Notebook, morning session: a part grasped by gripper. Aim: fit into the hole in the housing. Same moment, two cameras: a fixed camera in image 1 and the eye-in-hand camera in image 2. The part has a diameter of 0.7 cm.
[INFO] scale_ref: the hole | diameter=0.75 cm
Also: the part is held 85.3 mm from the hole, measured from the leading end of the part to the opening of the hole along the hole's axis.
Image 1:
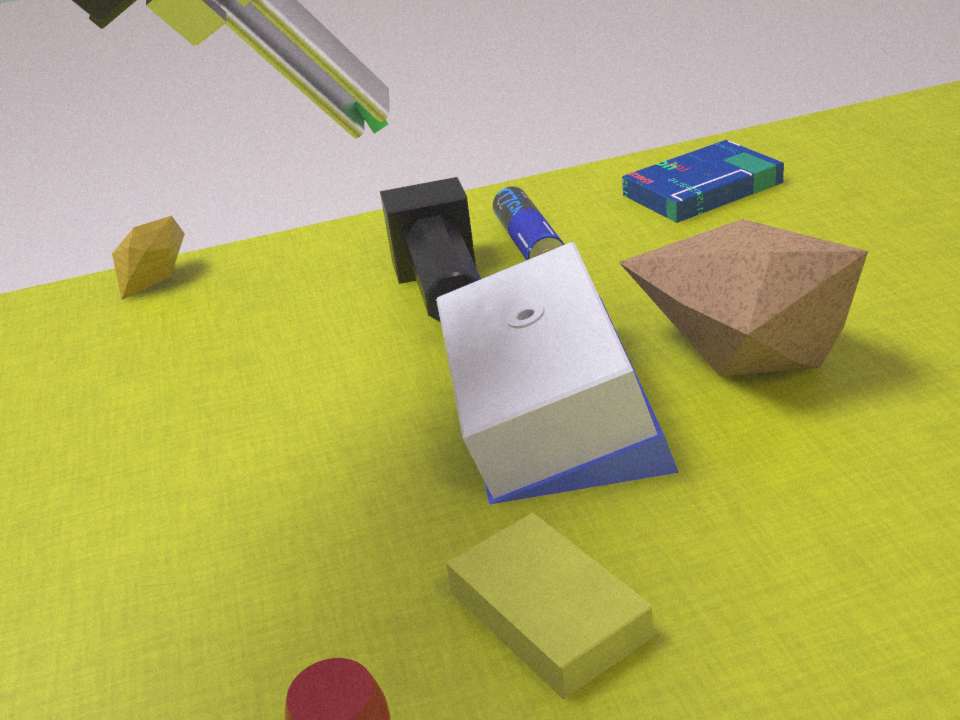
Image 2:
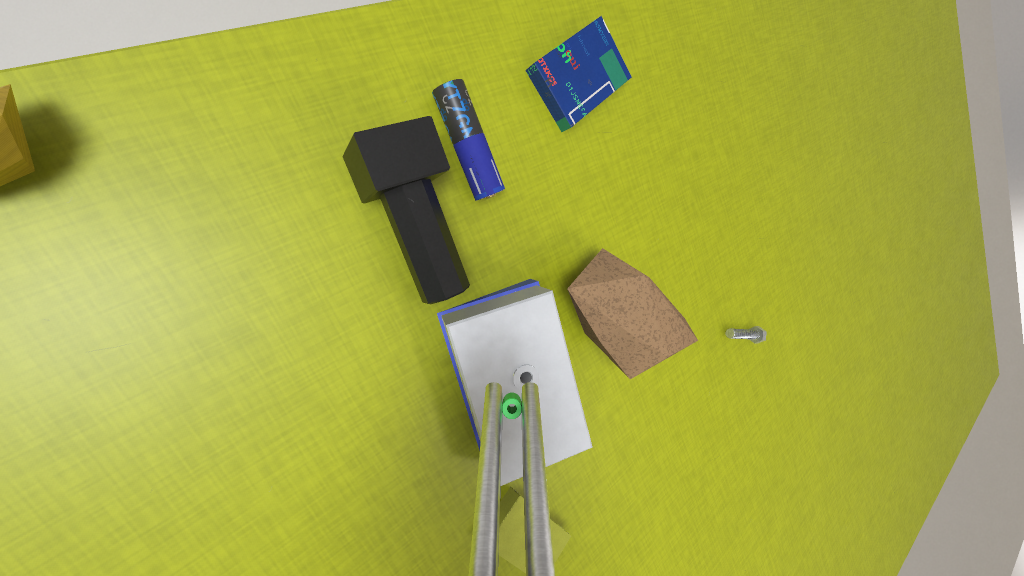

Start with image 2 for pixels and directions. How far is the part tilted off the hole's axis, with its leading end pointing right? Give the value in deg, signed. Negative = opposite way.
14.2

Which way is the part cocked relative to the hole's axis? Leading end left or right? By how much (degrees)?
14.2 degrees right

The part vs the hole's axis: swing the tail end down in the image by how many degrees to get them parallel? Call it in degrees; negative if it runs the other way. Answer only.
13.0

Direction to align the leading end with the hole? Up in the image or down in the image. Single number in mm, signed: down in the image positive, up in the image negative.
21.6

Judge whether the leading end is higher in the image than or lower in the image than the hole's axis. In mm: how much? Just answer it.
21.6 mm higher
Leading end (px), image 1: (381, 129)
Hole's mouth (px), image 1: (525, 313)
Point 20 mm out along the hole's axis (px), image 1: (507, 274)
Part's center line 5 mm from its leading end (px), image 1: (374, 118)
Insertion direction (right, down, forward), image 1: [0.37, 0.76, 0.53]
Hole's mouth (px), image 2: (526, 378)
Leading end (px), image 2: (511, 402)
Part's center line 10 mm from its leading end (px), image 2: (511, 406)
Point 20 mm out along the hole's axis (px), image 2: (536, 389)
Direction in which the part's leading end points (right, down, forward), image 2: [0.00, 0.11, 0.99]
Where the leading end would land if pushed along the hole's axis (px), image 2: (474, 346)
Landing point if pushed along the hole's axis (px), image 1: (463, 302)

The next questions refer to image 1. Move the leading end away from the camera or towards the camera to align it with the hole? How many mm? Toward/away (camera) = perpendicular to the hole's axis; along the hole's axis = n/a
30.9 mm towards

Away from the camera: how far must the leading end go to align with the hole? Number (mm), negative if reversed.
-30.9
